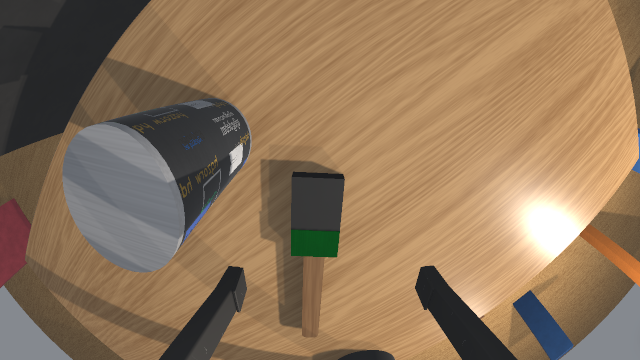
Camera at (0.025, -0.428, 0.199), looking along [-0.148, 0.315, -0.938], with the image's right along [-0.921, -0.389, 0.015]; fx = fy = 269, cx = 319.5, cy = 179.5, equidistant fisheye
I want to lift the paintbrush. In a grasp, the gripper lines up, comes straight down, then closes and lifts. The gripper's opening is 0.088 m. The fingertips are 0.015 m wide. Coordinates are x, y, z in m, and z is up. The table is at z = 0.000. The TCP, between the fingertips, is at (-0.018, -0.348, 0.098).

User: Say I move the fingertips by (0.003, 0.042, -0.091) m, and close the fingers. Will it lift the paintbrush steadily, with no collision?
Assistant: Yes
